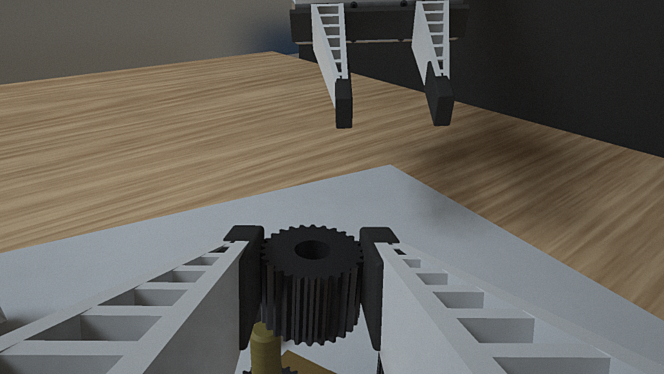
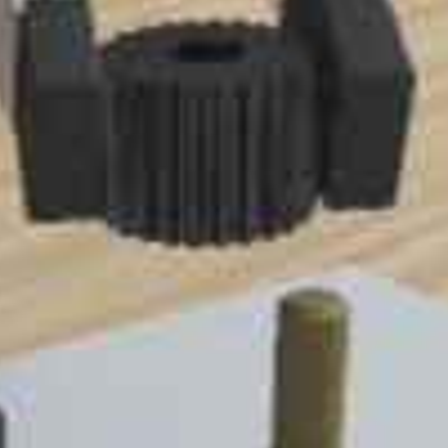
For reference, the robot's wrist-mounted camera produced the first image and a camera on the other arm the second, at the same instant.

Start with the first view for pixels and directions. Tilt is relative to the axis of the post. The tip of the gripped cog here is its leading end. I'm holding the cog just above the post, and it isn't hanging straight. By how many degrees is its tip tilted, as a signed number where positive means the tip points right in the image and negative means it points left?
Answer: -2°
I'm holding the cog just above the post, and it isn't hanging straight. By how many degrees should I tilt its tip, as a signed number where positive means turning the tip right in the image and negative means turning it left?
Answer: 2°
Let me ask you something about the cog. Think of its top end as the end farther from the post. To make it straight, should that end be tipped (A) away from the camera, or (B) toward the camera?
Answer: B
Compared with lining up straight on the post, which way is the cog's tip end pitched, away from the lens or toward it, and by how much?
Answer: Toward the lens, 2°
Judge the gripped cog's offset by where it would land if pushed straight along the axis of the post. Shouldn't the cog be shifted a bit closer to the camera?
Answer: No
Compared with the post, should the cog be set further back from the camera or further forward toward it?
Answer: Further back
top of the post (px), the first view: (265, 328)
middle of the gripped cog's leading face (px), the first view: (309, 311)
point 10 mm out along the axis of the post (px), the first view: (264, 301)
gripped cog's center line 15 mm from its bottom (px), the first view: (312, 266)
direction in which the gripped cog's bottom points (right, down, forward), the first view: [-0.05, 0.91, 0.41]
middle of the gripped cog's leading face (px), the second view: (204, 208)
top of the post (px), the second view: (313, 297)
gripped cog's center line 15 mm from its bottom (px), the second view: (205, 92)
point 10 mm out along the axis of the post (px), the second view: (317, 221)
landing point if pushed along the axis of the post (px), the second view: (202, 287)
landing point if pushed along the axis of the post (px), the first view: (309, 340)
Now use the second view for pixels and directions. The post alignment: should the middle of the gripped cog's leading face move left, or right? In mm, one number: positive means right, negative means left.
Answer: 13.9
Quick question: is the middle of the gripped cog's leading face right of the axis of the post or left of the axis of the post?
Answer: left
